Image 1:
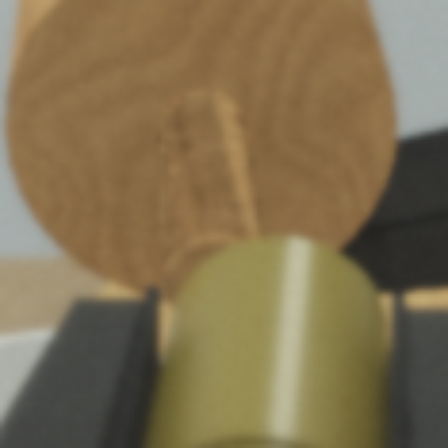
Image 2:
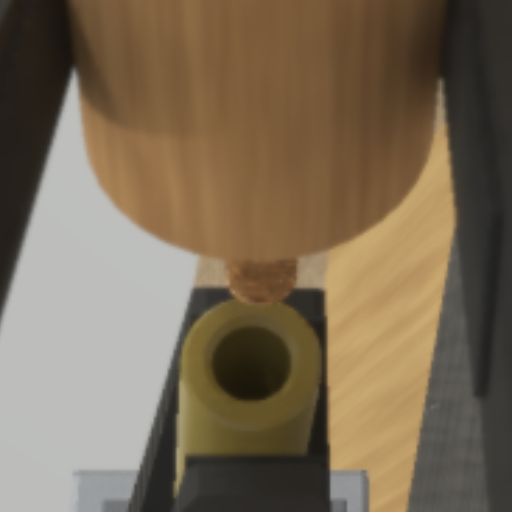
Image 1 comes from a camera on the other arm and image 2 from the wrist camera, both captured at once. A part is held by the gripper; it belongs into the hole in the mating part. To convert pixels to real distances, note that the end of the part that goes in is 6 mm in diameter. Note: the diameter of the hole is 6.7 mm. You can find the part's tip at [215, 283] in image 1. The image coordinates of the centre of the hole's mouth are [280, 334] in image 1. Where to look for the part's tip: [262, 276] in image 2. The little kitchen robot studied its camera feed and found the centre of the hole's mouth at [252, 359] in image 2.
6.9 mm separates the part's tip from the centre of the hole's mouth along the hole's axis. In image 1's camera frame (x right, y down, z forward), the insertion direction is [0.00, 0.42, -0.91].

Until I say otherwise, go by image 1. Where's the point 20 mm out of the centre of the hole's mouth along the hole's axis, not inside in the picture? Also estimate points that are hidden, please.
[294, 189]
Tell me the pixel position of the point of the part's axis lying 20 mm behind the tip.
[203, 133]
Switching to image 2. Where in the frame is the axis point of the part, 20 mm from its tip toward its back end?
[260, 118]
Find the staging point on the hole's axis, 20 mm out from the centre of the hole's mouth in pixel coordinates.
[266, 240]
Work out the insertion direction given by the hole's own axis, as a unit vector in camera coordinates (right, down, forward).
[-0.12, 0.66, 0.74]
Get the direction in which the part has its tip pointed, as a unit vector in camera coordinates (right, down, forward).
[-0.06, 0.74, 0.67]
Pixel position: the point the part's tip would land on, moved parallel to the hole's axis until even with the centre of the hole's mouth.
[257, 315]
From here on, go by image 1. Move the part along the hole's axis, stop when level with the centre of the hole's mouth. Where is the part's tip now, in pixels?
[206, 339]
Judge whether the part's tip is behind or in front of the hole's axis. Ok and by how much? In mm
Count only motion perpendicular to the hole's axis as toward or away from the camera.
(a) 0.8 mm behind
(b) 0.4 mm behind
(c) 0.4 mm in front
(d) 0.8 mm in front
a
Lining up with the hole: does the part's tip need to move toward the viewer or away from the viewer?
Toward
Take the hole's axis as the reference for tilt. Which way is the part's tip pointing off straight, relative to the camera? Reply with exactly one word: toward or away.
away
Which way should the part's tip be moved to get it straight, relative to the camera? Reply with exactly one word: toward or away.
toward
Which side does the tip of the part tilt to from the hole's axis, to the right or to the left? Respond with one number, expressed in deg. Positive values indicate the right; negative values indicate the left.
6.7
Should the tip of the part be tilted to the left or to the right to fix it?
The tip should be tilted to the left.
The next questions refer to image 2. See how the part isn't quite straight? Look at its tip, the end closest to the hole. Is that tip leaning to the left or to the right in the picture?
Right
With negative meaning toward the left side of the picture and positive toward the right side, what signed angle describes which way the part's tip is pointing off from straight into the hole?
+4.1°
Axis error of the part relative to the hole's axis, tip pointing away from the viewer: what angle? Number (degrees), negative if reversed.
-6.0
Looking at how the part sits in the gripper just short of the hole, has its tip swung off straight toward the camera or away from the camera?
Its tip has swung 6.0° toward the camera.
